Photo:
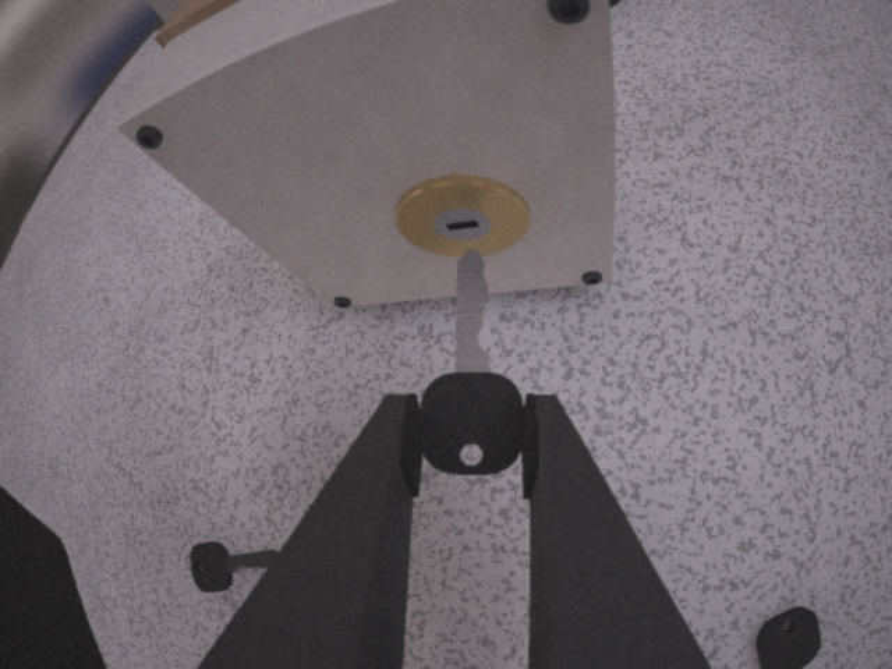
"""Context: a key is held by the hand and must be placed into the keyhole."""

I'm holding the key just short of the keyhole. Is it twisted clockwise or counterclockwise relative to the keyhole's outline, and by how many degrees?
Clockwise, 12 degrees.

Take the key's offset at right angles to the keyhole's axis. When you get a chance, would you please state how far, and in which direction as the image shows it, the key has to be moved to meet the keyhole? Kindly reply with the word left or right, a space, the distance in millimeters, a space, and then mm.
left 2 mm

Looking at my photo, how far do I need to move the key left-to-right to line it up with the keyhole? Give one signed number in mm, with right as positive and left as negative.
-2 mm

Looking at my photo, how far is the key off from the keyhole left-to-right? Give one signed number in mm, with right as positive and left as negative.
+2 mm

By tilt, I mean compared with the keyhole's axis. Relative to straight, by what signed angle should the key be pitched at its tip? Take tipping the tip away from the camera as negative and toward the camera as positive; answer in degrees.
-2°

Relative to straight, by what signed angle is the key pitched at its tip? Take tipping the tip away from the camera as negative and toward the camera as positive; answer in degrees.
+2°
